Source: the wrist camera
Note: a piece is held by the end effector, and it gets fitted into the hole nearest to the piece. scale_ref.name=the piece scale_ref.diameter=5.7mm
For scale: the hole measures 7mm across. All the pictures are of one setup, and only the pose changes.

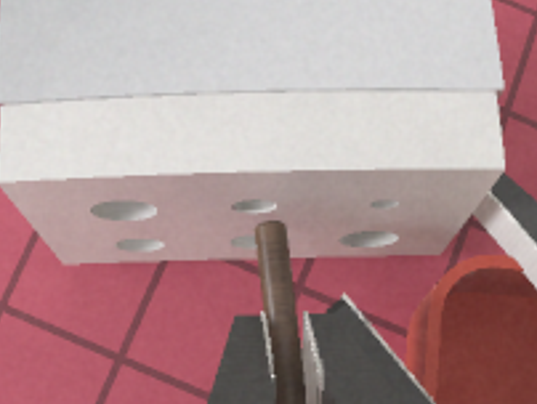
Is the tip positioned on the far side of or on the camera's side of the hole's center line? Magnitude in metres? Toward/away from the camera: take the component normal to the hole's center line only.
Far side, 0.0029 m
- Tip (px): [269, 224]
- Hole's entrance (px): [254, 206]
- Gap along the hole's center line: 0.0024 m

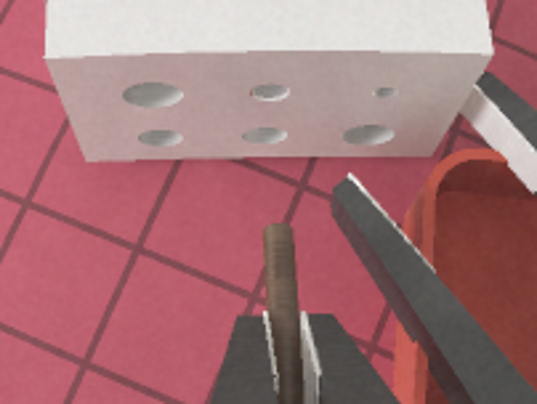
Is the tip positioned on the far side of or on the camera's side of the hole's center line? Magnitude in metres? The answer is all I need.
Camera's side, 0.0045 m
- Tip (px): [277, 228]
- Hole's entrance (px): [269, 92]
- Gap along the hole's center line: 0.0290 m

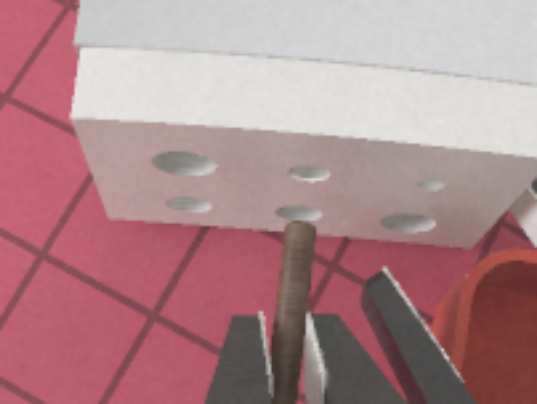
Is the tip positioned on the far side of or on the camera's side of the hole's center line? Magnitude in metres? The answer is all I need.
Camera's side, 0.0017 m
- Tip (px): [301, 224]
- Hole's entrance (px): [308, 173]
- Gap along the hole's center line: 0.0104 m

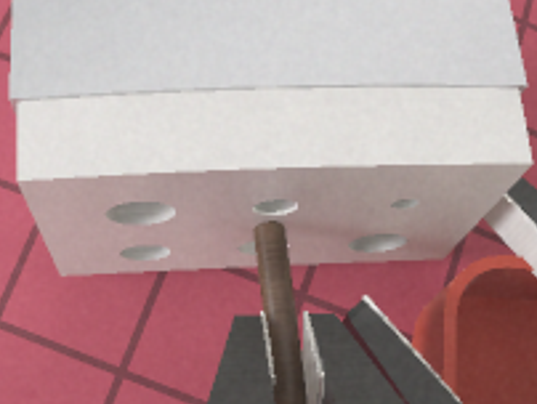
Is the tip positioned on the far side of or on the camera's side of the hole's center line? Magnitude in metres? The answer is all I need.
Far side, 0.0073 m
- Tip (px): [268, 225]
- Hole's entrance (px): [275, 207]
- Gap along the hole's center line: 0.0006 m

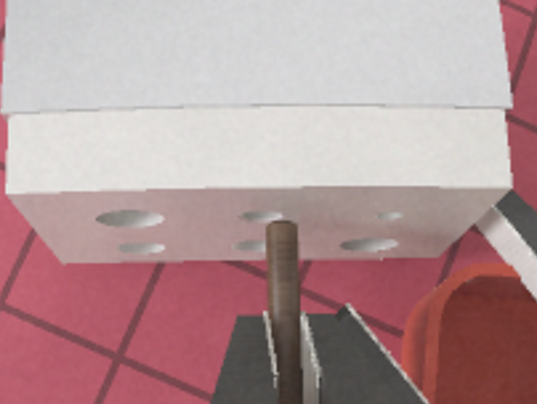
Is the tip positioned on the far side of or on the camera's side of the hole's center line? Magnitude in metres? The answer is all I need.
Far side, 0.0014 m
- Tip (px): [281, 223]
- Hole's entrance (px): [260, 216]
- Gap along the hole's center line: 0.0010 m

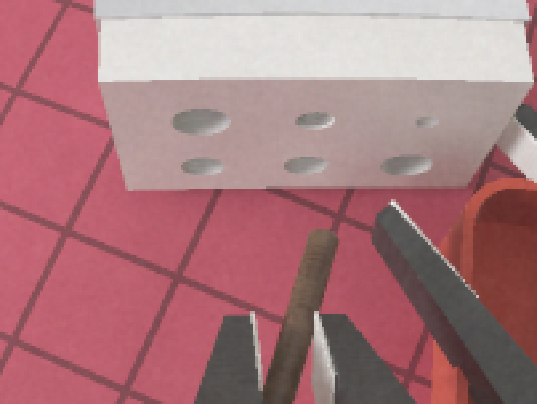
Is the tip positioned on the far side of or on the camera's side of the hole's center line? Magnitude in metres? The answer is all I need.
Camera's side, 0.0069 m
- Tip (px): [324, 235]
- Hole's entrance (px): [315, 120]
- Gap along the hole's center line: 0.0265 m

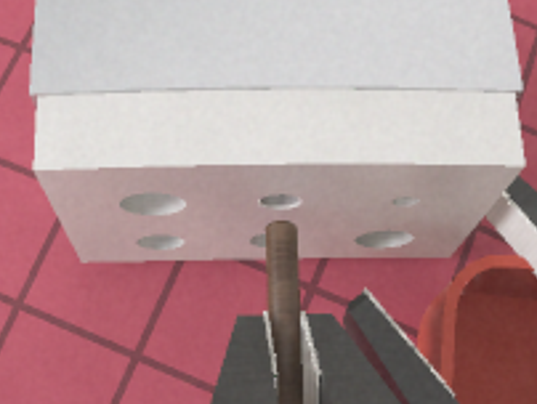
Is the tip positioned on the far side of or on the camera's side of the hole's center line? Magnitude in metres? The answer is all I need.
0.0000 m
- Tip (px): [280, 224]
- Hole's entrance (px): [280, 202]
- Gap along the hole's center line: 0.0042 m

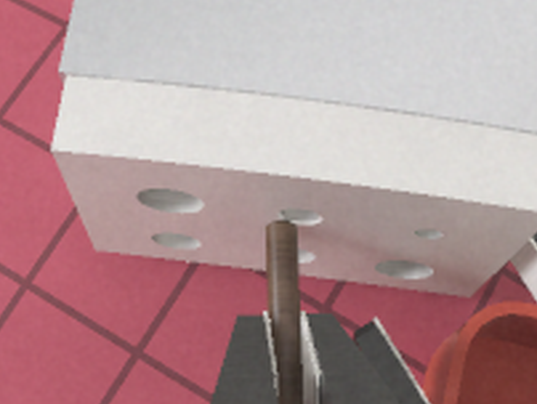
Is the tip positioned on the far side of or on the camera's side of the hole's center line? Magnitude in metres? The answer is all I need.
Far side, 0.0038 m
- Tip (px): [280, 224]
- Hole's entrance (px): [300, 216]
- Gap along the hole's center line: 0.0005 m
